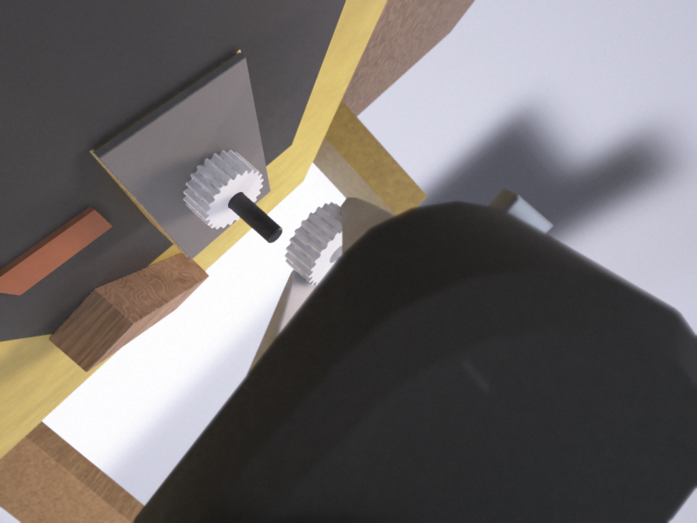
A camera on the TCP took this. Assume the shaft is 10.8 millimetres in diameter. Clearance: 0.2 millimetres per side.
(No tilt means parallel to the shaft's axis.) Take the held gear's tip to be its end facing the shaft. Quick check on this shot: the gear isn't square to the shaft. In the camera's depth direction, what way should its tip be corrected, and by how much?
Toward the camera, 8°
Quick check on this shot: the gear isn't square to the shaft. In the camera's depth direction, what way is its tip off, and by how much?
Away from the camera, 8°
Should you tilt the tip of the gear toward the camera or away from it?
toward
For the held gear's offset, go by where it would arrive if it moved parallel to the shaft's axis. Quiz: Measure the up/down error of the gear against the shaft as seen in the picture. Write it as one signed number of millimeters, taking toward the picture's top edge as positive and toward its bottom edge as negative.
+13.1 mm
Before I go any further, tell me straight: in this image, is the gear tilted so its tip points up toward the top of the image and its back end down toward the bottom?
No
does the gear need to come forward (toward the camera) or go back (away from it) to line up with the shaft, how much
back, 4.0 mm
